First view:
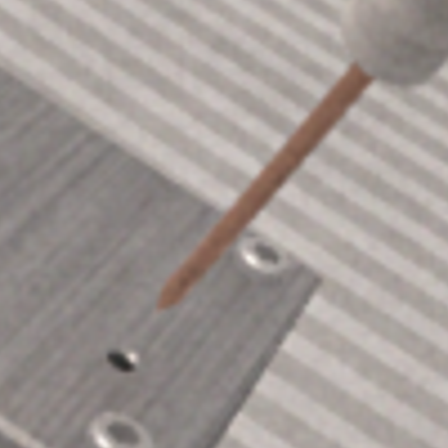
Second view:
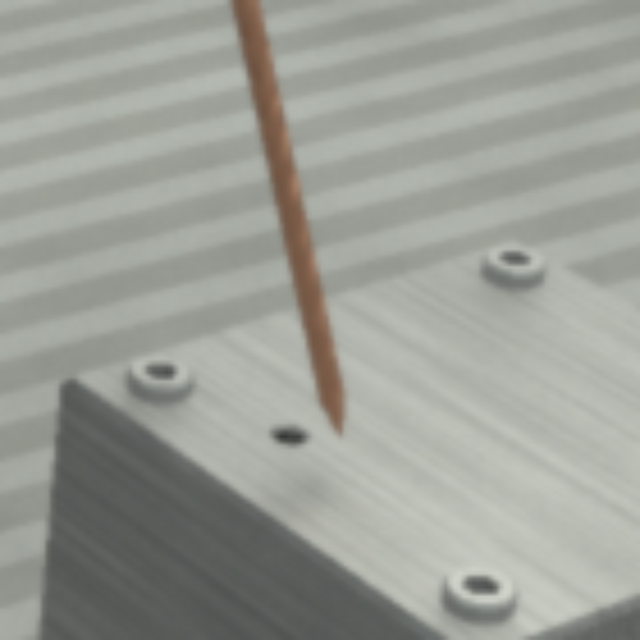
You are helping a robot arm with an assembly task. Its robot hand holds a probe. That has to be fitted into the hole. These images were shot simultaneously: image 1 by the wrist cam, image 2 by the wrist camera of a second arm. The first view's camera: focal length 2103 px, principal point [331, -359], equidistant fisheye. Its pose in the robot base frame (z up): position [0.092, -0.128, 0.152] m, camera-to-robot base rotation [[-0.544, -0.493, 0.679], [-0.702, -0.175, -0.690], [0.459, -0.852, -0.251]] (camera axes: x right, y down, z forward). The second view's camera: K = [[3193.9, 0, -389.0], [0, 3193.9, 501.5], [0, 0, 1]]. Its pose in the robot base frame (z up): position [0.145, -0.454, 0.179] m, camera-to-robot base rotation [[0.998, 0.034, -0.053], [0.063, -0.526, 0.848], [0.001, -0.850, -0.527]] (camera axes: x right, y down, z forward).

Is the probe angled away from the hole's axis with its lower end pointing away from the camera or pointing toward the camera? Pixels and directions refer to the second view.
toward

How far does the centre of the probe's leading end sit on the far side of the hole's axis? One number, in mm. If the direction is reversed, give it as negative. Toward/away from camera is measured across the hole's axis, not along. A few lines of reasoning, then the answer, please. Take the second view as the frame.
The second view: lower end at [340, 436], hole at [289, 434]
The first view: lower end at [157, 310], hole at [122, 359]
Let g be the gap along the axis, d the offset away from the second view's camera, and s the offset to the right in the second view
s ≈ 3.8 mm
In the second view it looks 0.3 mm out along the axis: 0.87 g + 0.5 d = 0.3
In the first view it looks 5.0 mm out along the axis: 0.83 g - 0.36 d + 0.43 s = 5.0
Solving: g = 2.5 mm, d = -3.7 mm
Answer: -3.7

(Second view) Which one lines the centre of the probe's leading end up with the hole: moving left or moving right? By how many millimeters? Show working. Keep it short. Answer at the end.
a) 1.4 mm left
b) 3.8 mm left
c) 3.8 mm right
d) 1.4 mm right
Lower end at [340, 436], hole at [289, 434]
Gap along the axis ≈ 2.5 mm
Pushed straight in, it lands at [336, 465]
Its miss has a component of 50.5 px right
Scale that way ≈ 13.34 px/mm
Offset = 50.5 / 13.34 = 3.8 mm
Answer: b
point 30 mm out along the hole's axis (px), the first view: [288, 77]
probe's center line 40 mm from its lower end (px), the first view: [391, 38]
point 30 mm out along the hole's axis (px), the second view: [336, 77]
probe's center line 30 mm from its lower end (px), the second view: [258, 61]
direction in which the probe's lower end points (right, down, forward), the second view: [0.28, 0.90, 0.33]
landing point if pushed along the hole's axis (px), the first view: [144, 331]
